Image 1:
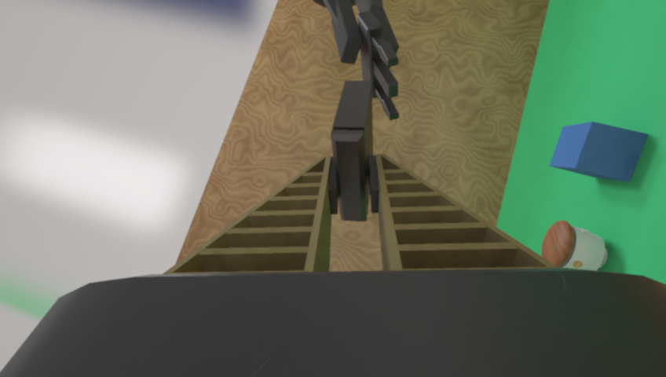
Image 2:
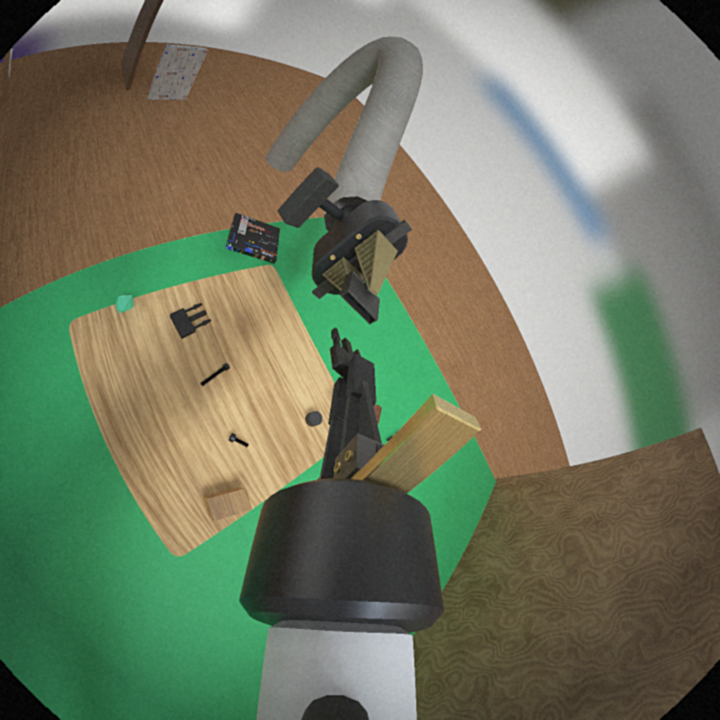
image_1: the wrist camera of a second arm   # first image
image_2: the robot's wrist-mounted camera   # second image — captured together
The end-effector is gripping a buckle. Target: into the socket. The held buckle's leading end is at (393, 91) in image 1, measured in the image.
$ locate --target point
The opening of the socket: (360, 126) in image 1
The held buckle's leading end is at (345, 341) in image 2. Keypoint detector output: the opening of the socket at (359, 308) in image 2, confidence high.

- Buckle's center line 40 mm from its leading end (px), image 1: (369, 53)
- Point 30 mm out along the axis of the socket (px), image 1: (367, 85)
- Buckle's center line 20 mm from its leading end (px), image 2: (349, 356)
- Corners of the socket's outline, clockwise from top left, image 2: (342, 296), (348, 292), (375, 320), (369, 323)
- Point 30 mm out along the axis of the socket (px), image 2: (354, 334)
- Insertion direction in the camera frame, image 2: [0.11, -0.74, 0.66]
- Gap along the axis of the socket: 28.8 mm
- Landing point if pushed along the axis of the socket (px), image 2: (350, 316)
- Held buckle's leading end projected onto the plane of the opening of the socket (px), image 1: (390, 131)

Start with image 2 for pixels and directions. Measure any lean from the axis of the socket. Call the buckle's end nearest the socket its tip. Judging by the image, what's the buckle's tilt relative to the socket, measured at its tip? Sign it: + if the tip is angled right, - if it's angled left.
-13°

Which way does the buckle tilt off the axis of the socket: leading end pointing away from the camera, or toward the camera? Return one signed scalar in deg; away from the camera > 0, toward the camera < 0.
+15

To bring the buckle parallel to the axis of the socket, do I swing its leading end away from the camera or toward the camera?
Toward

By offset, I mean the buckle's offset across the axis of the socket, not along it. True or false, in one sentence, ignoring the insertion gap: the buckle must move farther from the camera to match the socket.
False, it must not move farther from the camera.

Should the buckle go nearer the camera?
Yes

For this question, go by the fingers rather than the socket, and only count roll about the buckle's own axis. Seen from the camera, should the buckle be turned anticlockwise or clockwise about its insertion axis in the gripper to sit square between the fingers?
Anticlockwise

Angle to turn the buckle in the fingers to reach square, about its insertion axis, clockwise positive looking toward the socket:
-21°

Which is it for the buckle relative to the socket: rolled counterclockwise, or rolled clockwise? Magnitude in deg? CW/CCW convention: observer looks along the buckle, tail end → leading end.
Clockwise, 3°

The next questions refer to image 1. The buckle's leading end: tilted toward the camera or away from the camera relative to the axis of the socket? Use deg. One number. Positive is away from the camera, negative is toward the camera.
-2

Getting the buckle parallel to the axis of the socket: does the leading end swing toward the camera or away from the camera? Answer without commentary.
Away
